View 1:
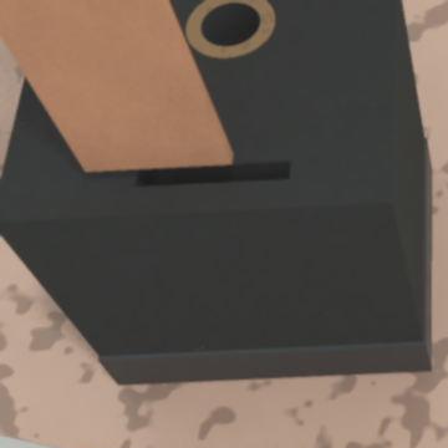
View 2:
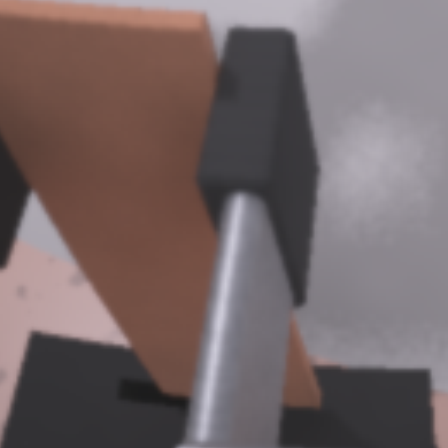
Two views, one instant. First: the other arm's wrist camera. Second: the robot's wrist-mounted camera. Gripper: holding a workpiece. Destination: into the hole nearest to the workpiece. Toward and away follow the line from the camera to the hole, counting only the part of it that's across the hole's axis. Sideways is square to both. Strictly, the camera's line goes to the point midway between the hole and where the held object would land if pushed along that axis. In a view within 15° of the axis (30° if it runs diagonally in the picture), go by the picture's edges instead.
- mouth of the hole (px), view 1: (212, 172)
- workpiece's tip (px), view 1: (159, 163)
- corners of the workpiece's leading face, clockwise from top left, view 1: (87, 161), (233, 154), (232, 164), (85, 172)
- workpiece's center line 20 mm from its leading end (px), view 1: (116, 80)
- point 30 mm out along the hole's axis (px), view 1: (154, 45)
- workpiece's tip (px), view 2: (241, 395)
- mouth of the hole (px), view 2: (196, 398)
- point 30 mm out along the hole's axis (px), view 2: (151, 328)
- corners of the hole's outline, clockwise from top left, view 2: (120, 378), (279, 396), (277, 417), (116, 397)
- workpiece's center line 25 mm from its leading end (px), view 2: (210, 338)
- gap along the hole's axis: 3.5 mm
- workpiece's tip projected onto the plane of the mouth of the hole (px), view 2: (245, 402)
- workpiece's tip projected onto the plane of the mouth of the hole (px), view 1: (166, 176)
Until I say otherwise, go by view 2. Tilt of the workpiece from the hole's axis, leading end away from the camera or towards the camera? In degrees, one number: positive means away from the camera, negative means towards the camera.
0.0
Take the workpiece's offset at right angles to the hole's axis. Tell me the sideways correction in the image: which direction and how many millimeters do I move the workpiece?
Left, 6.7 mm
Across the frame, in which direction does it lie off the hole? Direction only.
right
